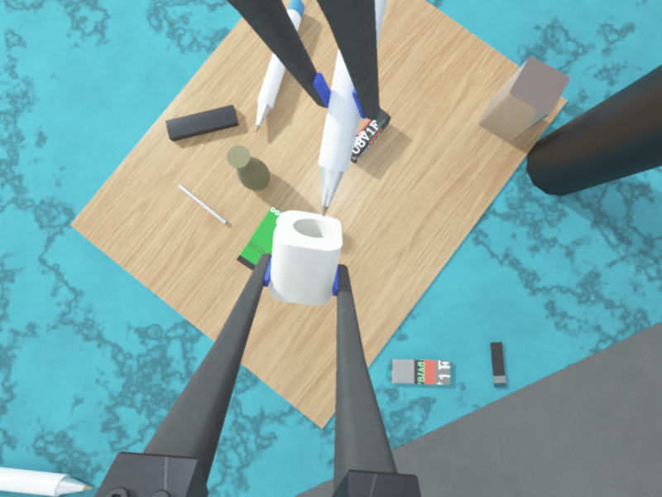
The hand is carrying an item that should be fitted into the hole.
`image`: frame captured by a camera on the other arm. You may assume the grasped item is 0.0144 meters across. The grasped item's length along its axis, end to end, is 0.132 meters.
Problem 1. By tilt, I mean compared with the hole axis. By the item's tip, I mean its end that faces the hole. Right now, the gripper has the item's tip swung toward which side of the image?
Left
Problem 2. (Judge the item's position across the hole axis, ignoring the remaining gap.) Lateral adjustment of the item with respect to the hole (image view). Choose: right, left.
Left
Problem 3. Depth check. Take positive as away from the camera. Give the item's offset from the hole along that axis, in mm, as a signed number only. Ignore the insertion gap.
+15
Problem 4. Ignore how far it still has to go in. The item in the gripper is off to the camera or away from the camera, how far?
Away from the camera, 15 mm.
